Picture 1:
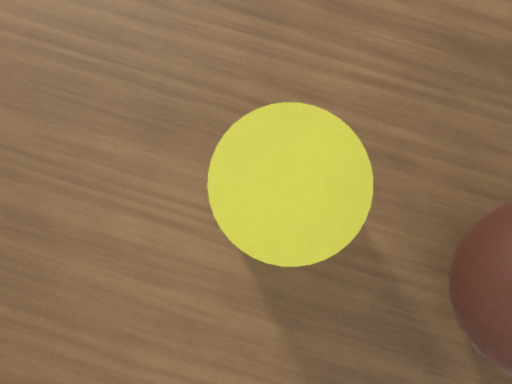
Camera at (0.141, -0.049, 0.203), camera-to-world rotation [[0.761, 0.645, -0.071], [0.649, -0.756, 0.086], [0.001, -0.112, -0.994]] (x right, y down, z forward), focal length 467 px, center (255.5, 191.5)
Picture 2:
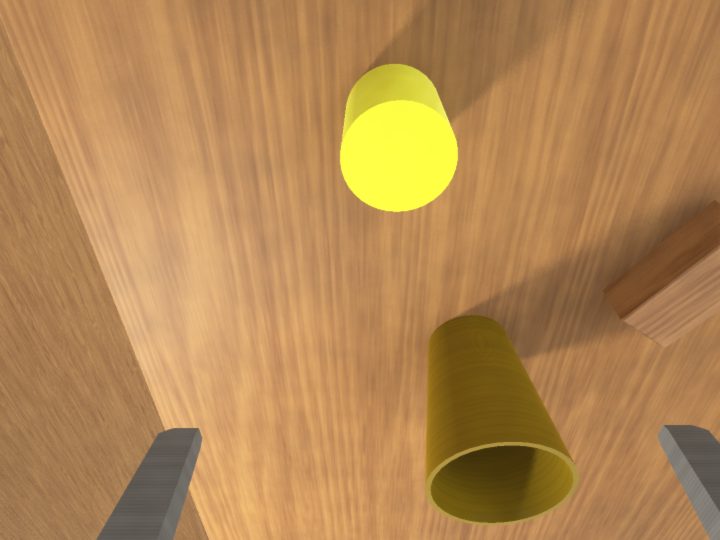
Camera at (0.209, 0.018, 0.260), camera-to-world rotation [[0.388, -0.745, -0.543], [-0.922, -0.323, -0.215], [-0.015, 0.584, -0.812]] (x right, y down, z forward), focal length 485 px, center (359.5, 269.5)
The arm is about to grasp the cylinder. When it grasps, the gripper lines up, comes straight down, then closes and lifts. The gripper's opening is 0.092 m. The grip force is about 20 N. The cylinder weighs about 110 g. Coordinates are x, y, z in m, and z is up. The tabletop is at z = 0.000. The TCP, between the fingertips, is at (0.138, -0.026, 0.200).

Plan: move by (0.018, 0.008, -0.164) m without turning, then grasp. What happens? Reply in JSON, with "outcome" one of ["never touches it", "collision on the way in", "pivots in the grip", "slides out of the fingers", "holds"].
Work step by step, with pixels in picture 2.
Open fingertips: (293, 97) and (497, 91)
Their height above the table: 0.036 m
Way in: clear.
The fingers overlap it by 0.026 m from their tips.
They meet a corner or a slope.
That's too steep for friction to hold.
Answer: {"outcome": "slides out of the fingers"}
